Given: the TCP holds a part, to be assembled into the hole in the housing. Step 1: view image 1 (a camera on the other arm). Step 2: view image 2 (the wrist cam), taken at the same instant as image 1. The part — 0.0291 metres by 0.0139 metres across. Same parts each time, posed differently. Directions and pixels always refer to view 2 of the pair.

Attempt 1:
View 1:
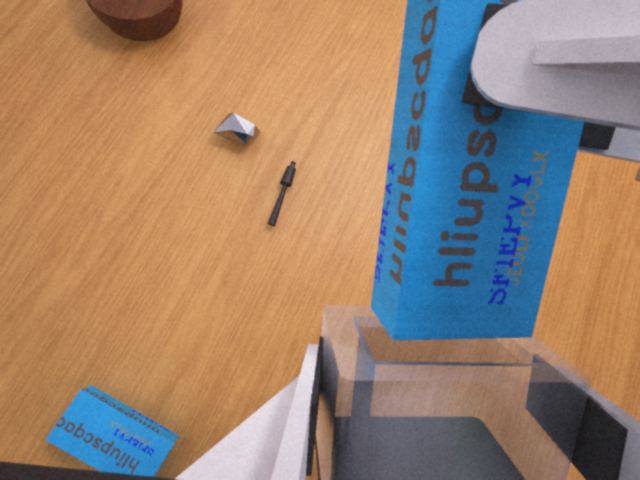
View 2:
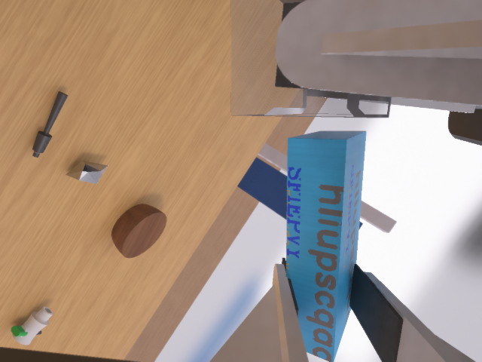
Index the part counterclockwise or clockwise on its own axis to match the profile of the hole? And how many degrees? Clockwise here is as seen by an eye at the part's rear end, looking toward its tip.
5° clockwise
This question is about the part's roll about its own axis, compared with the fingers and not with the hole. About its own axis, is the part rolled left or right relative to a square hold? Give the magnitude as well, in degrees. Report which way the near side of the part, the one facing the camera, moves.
28° left
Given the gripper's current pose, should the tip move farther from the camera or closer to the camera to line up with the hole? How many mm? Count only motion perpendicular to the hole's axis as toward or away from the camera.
1 mm farther
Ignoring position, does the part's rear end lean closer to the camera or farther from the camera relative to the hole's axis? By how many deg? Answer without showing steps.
0°
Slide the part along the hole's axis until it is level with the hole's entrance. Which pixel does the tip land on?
x=333, y=114
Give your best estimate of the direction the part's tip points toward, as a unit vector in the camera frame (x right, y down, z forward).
[-0.03, -0.97, -0.23]

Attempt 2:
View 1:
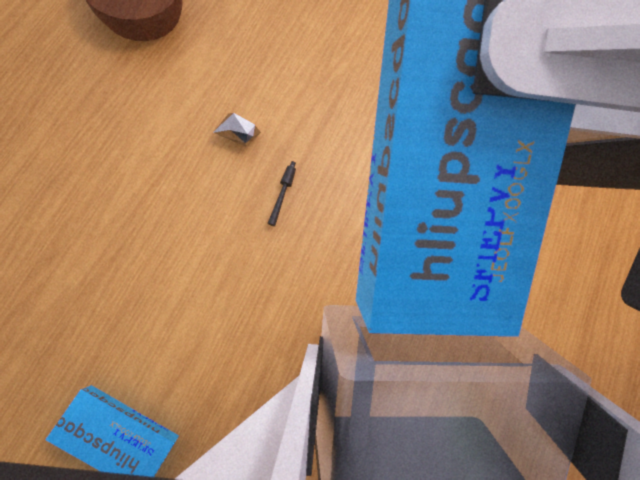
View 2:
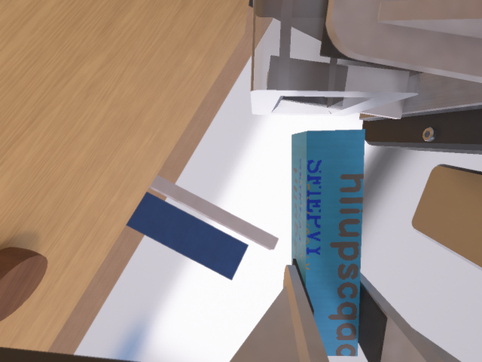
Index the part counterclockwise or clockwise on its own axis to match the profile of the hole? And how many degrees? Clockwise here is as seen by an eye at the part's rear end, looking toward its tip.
0°
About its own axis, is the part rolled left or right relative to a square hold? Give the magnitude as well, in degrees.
0°
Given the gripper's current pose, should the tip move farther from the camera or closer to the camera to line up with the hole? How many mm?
5 mm closer
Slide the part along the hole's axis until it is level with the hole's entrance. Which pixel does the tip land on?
x=323, y=109
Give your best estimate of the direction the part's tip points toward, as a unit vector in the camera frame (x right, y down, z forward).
[-0.02, -0.99, -0.13]
